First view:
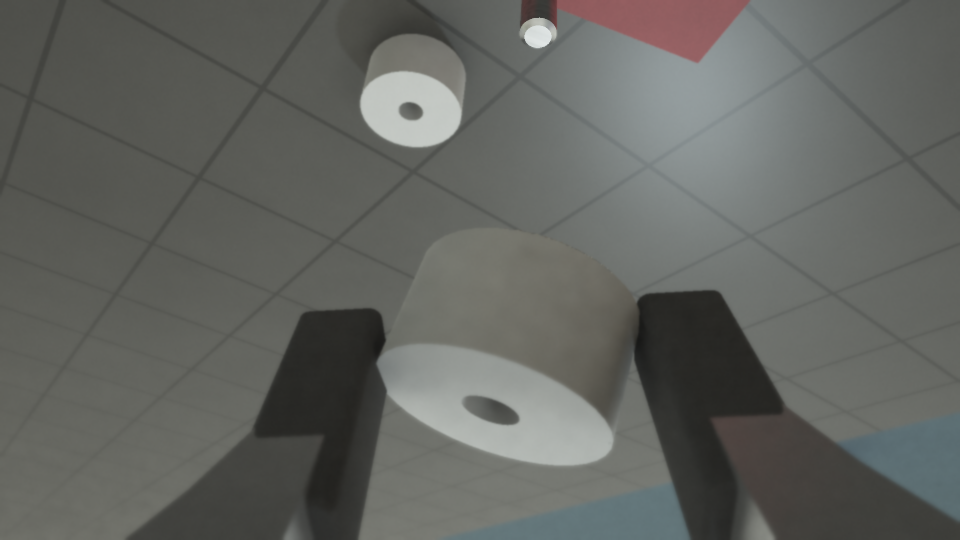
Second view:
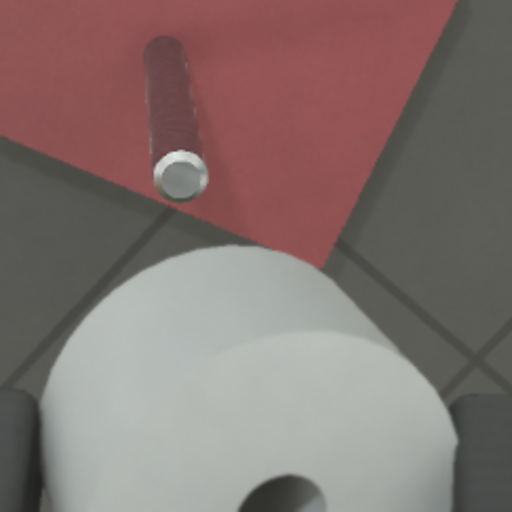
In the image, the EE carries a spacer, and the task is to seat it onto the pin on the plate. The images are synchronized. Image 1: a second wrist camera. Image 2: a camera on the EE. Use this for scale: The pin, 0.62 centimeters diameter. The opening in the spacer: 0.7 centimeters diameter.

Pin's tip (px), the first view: [537, 36]
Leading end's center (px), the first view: [528, 298]
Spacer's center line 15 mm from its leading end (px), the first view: [492, 405]
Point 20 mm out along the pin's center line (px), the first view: [534, 121]
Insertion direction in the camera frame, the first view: [0.07, -0.83, 0.56]
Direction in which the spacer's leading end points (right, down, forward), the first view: [0.31, -0.79, 0.52]
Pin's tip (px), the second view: [180, 179]
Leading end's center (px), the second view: [211, 412]
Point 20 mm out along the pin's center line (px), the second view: [190, 248]
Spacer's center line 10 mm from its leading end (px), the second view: [253, 478]
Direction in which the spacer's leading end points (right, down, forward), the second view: [-0.34, -0.19, 0.92]
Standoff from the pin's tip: 51.9 mm
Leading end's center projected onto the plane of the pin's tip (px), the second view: [180, 184]
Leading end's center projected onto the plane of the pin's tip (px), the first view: [538, 33]
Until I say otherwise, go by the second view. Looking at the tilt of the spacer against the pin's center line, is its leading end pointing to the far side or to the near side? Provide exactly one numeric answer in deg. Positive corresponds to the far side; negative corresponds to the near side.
-2
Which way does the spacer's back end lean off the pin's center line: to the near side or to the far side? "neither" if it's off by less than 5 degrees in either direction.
neither
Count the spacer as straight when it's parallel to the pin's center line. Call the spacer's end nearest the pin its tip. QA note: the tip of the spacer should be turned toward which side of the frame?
Right
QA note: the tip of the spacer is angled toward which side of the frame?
Left
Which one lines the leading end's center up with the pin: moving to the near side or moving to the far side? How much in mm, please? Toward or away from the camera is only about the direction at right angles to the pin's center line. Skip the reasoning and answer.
Near side, 0.6 mm
